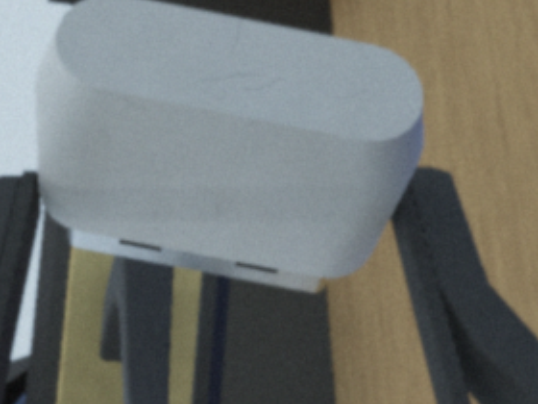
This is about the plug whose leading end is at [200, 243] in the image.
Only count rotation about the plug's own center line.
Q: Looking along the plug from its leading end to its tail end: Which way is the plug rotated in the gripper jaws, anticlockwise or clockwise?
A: Anticlockwise
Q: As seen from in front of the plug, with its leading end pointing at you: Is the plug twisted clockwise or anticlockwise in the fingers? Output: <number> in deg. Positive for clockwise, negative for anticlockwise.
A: -10
